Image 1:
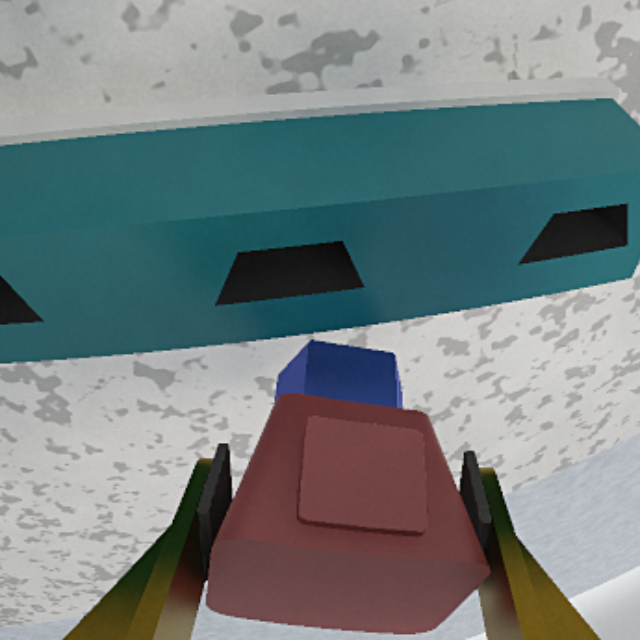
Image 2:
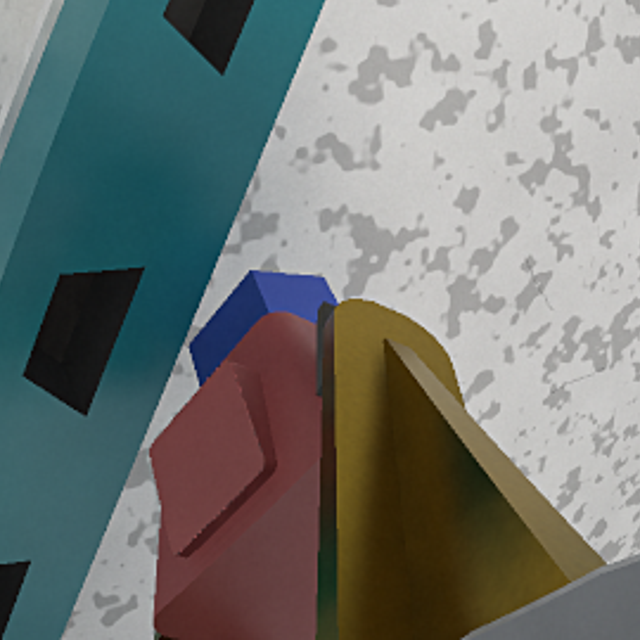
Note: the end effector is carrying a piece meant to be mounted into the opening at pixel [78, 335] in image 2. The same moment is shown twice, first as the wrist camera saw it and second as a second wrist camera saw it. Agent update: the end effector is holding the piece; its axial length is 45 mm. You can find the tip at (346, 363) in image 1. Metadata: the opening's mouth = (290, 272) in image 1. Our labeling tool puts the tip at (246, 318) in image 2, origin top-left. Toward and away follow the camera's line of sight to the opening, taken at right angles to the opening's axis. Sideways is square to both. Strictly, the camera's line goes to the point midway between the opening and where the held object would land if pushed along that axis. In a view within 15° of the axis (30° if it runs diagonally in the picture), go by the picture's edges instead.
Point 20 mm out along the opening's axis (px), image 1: (315, 372)
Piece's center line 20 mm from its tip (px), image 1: (343, 454)
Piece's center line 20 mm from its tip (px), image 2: (283, 413)
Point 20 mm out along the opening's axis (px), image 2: (116, 409)
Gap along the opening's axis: 3.0 mm
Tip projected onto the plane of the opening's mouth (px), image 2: (238, 310)
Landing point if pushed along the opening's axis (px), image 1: (342, 351)
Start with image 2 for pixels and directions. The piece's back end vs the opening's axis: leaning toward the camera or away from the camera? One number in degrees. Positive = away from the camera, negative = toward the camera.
6
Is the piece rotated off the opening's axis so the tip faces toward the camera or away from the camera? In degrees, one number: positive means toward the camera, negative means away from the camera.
6
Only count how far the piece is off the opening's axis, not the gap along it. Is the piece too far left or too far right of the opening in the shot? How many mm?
Right, 21.1 mm
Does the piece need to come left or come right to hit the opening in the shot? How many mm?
Left, 21.1 mm
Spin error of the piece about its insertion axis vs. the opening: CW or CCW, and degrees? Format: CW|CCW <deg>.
CW 9
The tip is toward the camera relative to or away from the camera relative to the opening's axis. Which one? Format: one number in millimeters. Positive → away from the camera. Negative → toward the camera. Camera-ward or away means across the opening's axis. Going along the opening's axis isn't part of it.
12.3
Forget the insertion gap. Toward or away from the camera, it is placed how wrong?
Too far away from the camera
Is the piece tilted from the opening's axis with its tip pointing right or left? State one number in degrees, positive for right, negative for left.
14
